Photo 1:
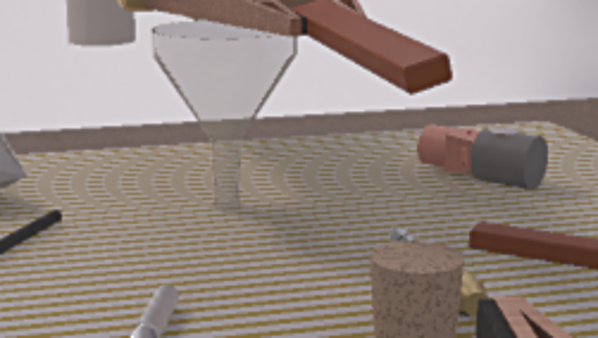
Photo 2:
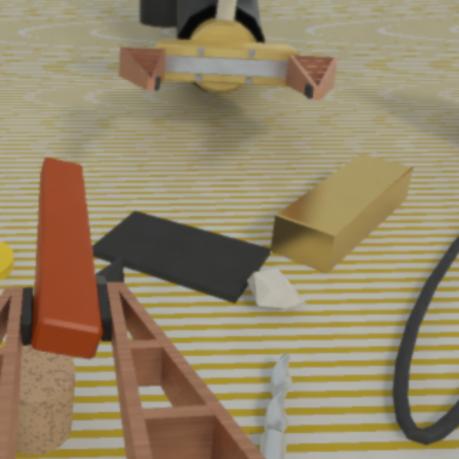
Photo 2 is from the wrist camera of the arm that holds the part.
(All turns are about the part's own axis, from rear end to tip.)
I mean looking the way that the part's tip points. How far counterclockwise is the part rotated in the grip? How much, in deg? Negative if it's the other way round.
-15
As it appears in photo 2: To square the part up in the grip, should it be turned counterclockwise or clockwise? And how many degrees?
counterclockwise, 15°
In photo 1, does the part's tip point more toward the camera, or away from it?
toward
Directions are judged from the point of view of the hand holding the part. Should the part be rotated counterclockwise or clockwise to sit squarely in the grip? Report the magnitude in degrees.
counterclockwise, 15°
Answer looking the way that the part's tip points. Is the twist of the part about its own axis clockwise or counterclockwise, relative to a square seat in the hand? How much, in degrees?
clockwise, 15°
